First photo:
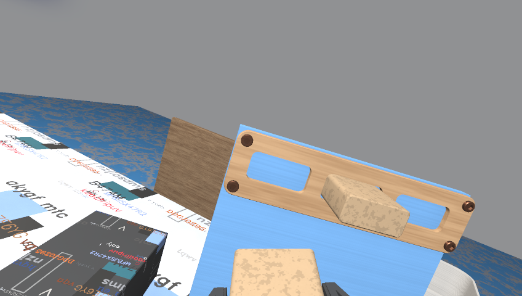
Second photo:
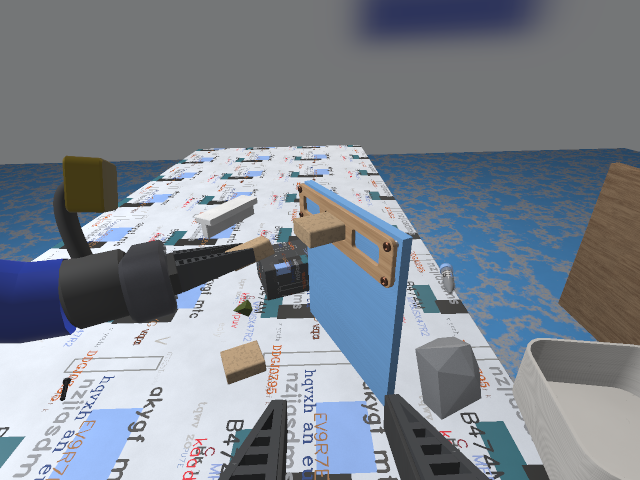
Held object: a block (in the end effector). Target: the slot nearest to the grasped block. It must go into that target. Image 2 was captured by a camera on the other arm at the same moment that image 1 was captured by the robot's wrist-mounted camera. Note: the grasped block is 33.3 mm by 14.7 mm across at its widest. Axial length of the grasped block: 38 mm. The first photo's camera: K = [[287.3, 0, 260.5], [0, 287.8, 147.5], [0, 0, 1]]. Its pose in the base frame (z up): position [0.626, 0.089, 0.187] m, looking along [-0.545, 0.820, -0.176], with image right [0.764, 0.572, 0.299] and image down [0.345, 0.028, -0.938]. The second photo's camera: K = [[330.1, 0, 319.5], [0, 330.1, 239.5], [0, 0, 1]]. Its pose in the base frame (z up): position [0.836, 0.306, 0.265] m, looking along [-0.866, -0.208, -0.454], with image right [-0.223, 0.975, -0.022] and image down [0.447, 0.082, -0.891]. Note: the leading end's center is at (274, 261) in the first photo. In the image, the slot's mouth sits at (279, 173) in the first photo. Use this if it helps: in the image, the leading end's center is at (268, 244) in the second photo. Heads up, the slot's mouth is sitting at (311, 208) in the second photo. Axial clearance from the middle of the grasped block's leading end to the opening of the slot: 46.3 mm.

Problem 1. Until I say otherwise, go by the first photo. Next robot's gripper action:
Tilt the block's tail end 6.1 degrees right and 9.9 degrees to the near side, pivoting on its leading end. Turn it 17.9 degrees clockwise, as seen from its tail end. Move the block 13.5 mm right and 22.6 mm to the near side. Then push it straight in.
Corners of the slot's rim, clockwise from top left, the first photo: (253, 150), (313, 167), (303, 194), (244, 178)
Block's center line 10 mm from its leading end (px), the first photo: (275, 280)
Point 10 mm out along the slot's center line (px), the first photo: (281, 178)
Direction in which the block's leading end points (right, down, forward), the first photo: [0.00, -0.39, 0.92]
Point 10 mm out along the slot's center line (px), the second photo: (301, 210)
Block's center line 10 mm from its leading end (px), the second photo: (258, 248)
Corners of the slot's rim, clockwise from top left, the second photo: (303, 194), (319, 206), (320, 223), (303, 210)
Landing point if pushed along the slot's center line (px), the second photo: (312, 233)
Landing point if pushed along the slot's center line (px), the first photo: (266, 214)
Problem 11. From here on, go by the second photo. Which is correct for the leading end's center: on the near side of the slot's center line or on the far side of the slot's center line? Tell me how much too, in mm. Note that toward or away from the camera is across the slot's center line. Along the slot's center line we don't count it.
11.0 mm to the far side
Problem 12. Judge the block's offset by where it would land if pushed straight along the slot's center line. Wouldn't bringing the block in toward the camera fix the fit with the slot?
Yes
